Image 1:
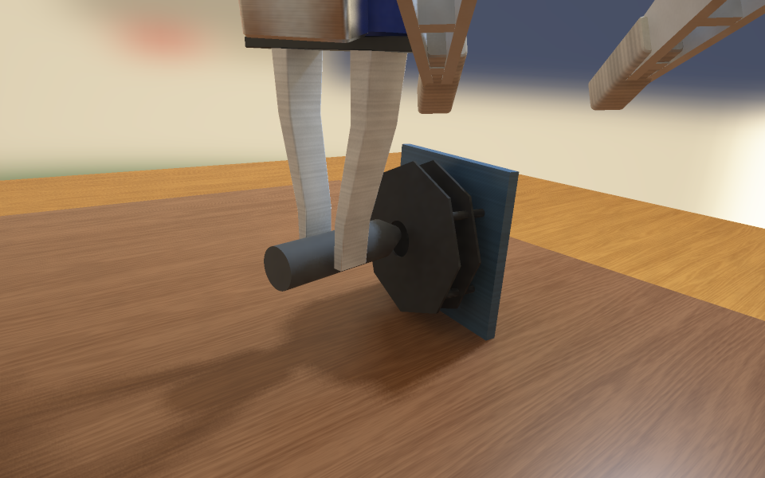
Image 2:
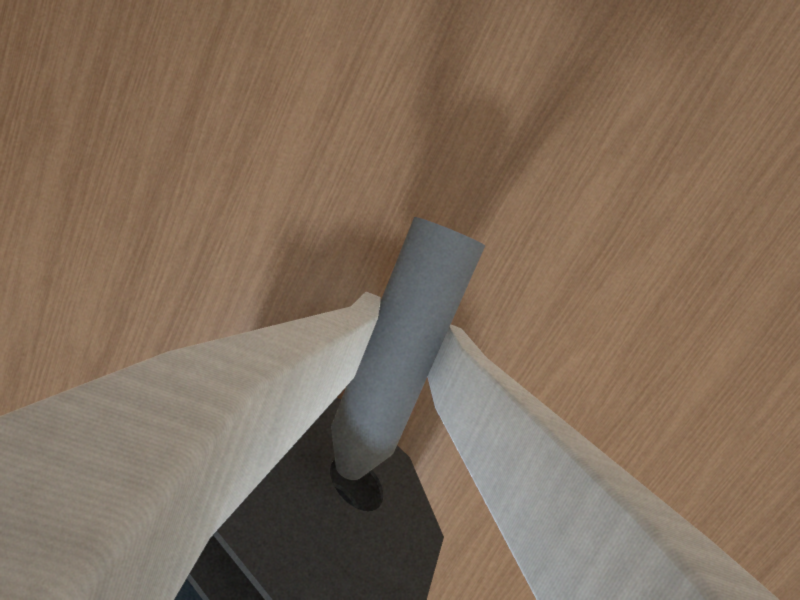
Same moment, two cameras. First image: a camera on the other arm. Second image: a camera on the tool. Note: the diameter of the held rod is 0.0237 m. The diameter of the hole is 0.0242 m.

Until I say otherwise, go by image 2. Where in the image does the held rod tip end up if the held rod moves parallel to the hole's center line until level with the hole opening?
[337, 484]
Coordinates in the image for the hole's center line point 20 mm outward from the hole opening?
[387, 443]
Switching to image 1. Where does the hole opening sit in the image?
[398, 238]
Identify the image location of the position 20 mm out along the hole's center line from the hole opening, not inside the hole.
[372, 242]
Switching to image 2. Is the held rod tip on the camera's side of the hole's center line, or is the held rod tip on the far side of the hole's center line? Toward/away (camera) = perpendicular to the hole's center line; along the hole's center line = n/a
Camera's side
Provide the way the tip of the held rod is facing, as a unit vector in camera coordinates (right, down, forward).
[-0.37, 0.91, 0.18]
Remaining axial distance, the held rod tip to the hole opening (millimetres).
8.0 mm
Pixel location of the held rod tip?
[349, 468]
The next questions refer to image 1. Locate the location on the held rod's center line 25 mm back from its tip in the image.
[367, 242]
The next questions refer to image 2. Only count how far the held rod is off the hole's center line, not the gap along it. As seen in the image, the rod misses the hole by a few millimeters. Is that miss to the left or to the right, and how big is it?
To the left, 4.9 mm
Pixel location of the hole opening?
[357, 481]
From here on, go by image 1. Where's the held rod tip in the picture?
[395, 233]
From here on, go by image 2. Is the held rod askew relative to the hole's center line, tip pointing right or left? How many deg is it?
13.2° right
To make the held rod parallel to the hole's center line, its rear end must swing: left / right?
Right
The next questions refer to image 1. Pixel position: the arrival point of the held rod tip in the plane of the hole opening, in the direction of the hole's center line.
[405, 232]
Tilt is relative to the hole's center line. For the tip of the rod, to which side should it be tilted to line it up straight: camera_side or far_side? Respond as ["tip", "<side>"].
["tip", "camera_side"]
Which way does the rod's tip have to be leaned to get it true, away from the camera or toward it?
Toward
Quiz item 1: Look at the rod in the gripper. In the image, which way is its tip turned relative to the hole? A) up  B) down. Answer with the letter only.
A
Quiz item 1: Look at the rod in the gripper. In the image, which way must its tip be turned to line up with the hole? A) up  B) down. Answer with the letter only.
B
